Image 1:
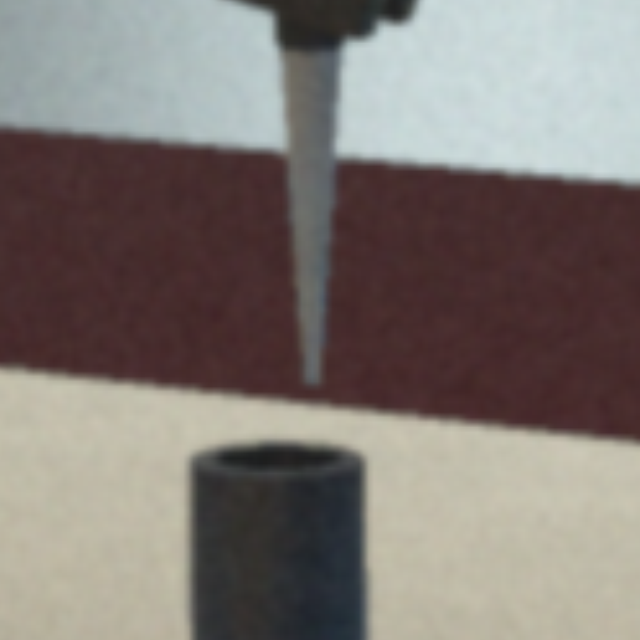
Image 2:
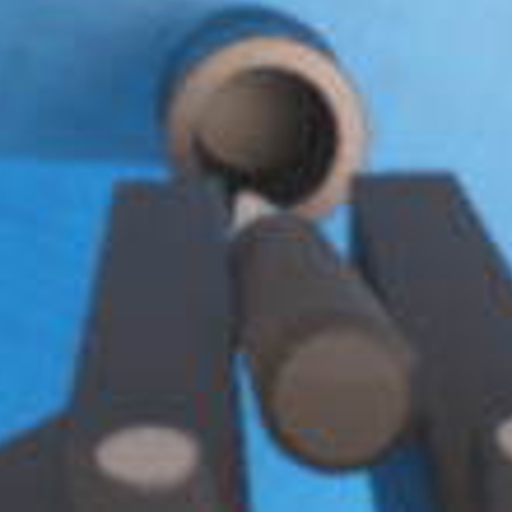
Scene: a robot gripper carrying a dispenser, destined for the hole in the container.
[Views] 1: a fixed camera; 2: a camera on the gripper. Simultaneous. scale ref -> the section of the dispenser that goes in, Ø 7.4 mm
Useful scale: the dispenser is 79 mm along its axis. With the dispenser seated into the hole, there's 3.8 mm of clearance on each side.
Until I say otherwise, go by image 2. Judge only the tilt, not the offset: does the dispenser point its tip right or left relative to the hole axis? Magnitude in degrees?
left, 2 degrees
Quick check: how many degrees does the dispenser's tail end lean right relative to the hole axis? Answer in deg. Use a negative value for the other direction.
2
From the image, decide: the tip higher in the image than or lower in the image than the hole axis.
lower
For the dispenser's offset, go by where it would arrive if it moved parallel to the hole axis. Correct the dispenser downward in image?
No
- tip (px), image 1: (312, 382)
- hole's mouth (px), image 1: (277, 457)
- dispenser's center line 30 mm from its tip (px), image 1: (311, 126)
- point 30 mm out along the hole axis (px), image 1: (274, 205)
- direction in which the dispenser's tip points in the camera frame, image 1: [0.01, 1.00, 0.07]
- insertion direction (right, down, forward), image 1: [0.01, 0.99, 0.11]
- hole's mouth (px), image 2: (266, 138)
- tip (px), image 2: (246, 201)
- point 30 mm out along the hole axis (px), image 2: (280, 172)
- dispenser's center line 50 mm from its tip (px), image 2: (291, 294)
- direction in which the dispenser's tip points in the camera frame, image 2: [-0.03, -0.06, 1.00]
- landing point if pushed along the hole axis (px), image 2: (243, 188)
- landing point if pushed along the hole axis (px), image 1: (312, 464)
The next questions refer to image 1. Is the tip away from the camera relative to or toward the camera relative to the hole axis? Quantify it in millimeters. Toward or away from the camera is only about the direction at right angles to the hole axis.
toward, 4 mm
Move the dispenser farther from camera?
Yes
